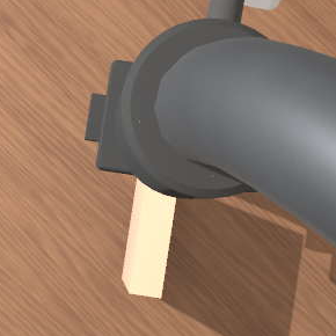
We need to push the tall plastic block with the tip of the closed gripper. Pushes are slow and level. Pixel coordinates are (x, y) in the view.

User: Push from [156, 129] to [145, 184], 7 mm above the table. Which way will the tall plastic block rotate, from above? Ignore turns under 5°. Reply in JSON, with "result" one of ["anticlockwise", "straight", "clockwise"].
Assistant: {"result": "straight"}
